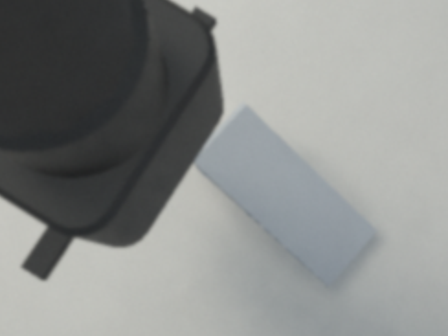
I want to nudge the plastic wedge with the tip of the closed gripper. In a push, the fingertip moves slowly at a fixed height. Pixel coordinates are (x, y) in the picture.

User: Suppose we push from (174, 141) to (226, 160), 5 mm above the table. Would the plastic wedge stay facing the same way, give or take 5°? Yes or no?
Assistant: Yes
